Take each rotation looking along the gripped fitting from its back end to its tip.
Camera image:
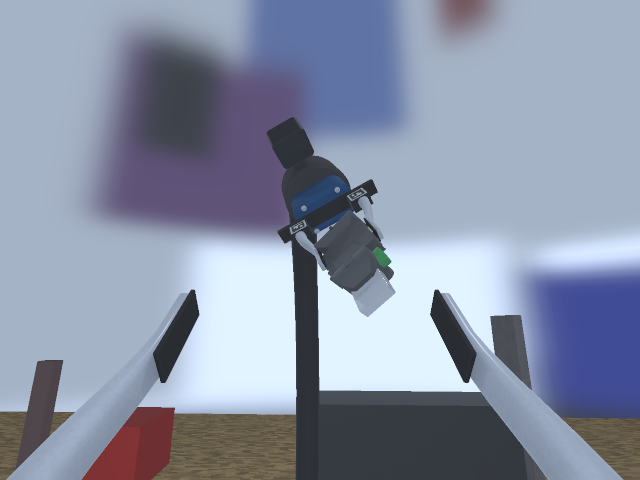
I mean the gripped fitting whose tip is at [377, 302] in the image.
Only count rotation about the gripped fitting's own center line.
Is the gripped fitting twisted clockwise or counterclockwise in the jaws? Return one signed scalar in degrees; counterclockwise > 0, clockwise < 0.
-19
